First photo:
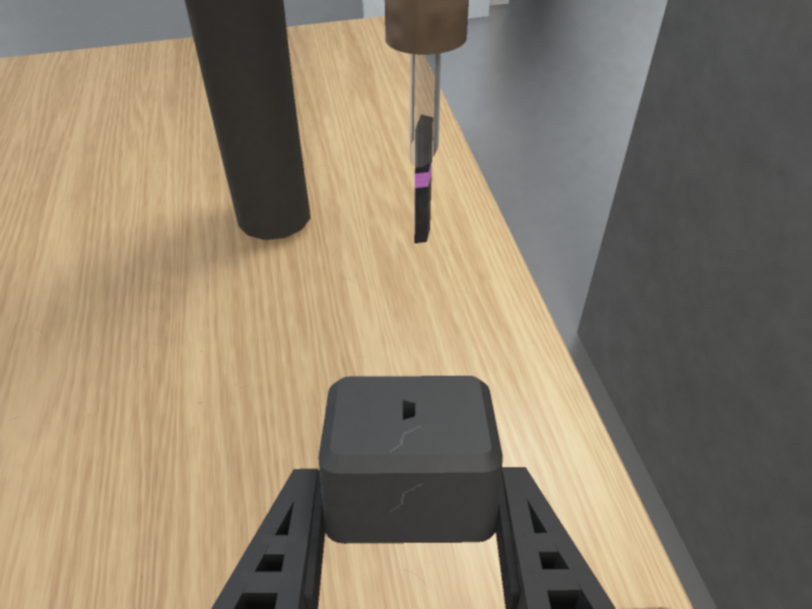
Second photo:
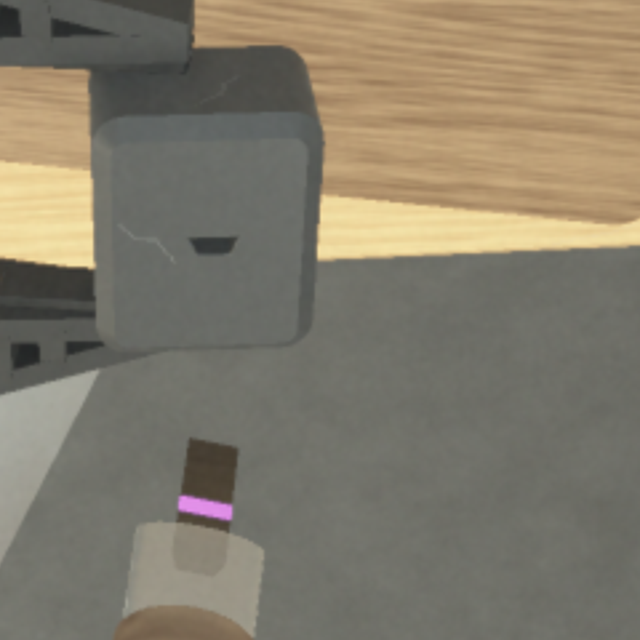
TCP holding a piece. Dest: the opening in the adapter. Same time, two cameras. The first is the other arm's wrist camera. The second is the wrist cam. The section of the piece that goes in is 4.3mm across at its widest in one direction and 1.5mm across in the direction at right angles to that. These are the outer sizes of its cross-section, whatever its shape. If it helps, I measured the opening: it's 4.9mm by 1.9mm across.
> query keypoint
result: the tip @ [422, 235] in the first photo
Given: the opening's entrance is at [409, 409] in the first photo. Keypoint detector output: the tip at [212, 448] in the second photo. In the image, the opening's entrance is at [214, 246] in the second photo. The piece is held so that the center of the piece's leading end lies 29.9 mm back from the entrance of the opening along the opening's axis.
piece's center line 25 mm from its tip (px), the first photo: [426, 30]
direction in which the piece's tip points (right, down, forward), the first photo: [0.00, 0.78, 0.62]
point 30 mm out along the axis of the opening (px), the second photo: [240, 432]
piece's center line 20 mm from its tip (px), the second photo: [191, 608]
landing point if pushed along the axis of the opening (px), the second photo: [190, 262]
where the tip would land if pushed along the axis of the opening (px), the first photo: [420, 419]
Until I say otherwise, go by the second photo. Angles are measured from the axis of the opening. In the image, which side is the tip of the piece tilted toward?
Right
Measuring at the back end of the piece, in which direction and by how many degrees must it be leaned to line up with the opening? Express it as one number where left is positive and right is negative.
-9°
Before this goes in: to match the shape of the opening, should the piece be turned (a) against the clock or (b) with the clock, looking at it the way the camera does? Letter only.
a
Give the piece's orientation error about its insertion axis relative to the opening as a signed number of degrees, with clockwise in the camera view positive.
10°
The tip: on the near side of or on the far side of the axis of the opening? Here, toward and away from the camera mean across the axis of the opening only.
far side
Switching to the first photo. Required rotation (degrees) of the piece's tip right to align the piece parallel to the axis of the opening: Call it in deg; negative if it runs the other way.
0
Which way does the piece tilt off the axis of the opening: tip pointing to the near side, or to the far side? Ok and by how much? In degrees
far side, 9°
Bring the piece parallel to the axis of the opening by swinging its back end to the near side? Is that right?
no
